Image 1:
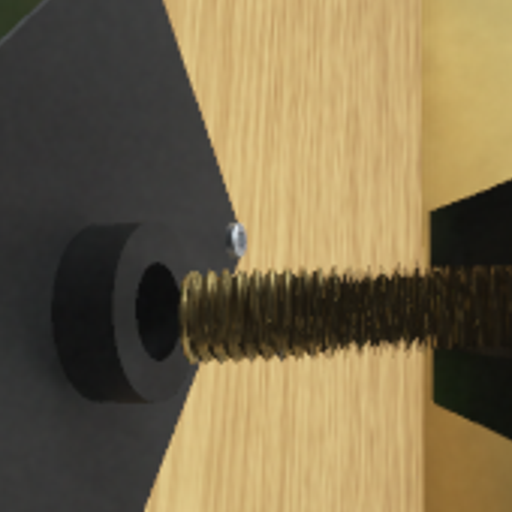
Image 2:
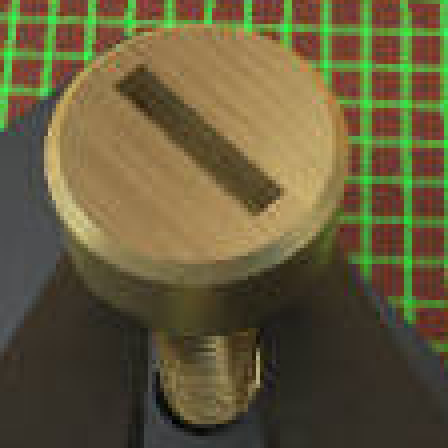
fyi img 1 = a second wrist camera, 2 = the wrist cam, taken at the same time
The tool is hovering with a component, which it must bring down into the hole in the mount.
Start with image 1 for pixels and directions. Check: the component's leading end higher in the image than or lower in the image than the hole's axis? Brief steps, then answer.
Tip at (189, 318), hole at (159, 311)
Gap along the axis ≈ 4.2 mm
Pushed straight in, it lands at (159, 318)
Its miss has a component of 7.4 px toward the bottom of the picture
Scale that way ≈ 7.79 px/mm
Offset = 7.4 / 7.79 = 0.9 mm
Answer: Lower
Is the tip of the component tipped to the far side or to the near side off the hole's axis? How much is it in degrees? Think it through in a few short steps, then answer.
If it were straight, the component would be seen about 65° from end-on
It's seen about 76° from end-on
Its rear end leans 76 - 65 = 11° to the far side, so its tip points to the near side
Answer: Near side, 11°
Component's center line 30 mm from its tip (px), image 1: (432, 308)
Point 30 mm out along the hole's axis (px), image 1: (393, 304)
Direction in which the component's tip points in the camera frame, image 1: [-0.99, 0.05, 0.16]
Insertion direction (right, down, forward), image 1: [-0.94, 0.04, 0.34]
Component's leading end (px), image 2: (209, 381)
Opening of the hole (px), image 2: (202, 384)
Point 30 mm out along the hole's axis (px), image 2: (197, 344)
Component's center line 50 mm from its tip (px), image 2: (198, 178)
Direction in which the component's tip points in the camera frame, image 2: [0.02, 0.47, 0.88]
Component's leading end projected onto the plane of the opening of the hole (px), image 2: (210, 385)
